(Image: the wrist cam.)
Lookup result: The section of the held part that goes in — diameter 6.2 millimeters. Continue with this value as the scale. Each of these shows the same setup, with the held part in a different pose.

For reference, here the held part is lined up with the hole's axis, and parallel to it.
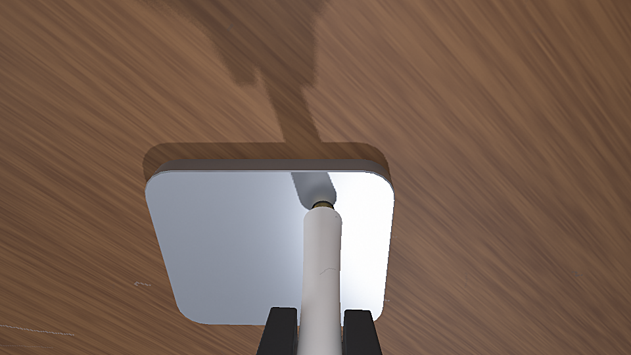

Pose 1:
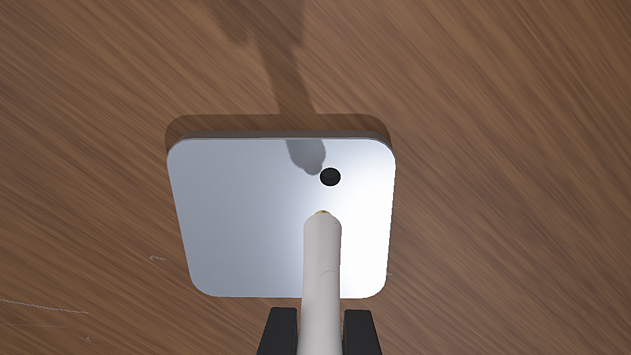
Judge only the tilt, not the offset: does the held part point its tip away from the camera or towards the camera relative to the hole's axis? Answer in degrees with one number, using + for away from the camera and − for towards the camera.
0

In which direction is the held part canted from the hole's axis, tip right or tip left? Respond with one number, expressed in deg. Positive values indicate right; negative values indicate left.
0

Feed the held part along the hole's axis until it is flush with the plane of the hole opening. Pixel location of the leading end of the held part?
[323, 196]

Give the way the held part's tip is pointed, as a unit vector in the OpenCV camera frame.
[0.03, -0.45, 0.89]

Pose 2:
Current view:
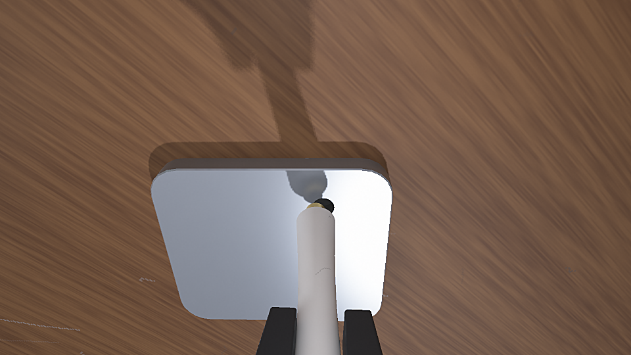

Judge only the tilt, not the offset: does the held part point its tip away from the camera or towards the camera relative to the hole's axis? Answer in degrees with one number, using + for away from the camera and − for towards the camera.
0

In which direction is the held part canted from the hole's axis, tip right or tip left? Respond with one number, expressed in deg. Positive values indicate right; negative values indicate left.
-2

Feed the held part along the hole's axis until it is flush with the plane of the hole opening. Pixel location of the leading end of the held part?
[316, 203]

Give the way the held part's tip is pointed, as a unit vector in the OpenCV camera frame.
[-0.01, -0.51, 0.86]

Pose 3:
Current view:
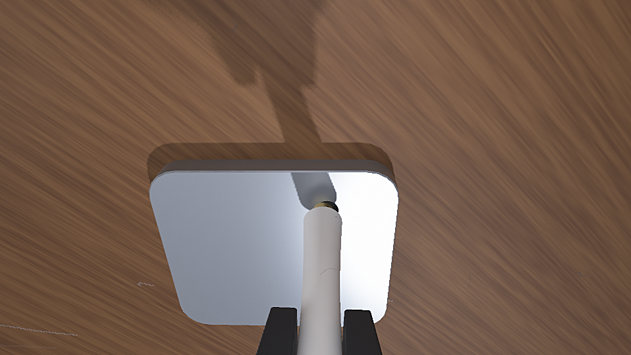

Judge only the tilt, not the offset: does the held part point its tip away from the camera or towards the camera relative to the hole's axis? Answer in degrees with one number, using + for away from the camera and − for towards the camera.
0

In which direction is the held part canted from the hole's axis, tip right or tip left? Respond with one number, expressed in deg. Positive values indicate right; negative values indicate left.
0

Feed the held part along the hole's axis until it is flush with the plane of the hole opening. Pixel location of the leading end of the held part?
[323, 210]

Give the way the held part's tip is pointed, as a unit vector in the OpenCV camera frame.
[0.03, -0.51, 0.86]
